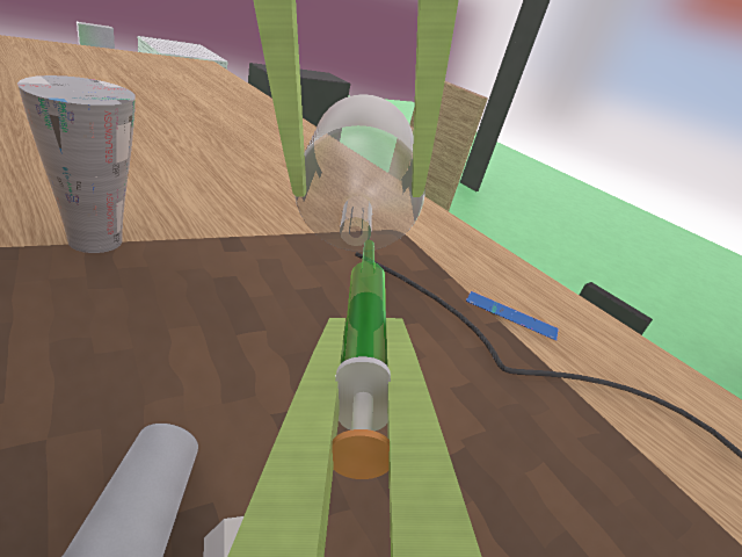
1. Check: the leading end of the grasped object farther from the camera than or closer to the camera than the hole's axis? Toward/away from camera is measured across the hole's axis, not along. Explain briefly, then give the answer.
Tip at (369, 244), hole at (355, 231)
Gap along the axis ≈ 0.2 mm
Pushed straight in, it lands at (369, 244)
Its miss has a component of 11.3 px farther from the camera
Scale that way ≈ 2.53 px/mm
Offset = 11.3 / 2.53 = 4.5 mm
Final answer: farther
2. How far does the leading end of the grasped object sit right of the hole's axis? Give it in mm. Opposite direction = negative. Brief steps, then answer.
Tip at (369, 244), hole at (355, 231)
Gap along the axis ≈ 0.2 mm
Pushed straight in, it lands at (369, 244)
Its miss has a component of 14.4 px right
Scale that way ≈ 2.82 px/mm
Offset = 14.4 / 2.82 = 5.1 mm
Final answer: 5.1
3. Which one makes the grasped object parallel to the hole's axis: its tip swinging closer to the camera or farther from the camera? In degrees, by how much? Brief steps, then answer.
If it were straight, the grasped object would be seen about 27° from end-on
It's seen about 27° from end-on
Its tail end leans 27 - 27 = 0°
Final answer: 0°
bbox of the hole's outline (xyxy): [348, 225, 362, 237]
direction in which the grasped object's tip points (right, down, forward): [0.01, -0.52, 0.85]
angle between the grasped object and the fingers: 4°
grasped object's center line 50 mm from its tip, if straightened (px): (365, 331)
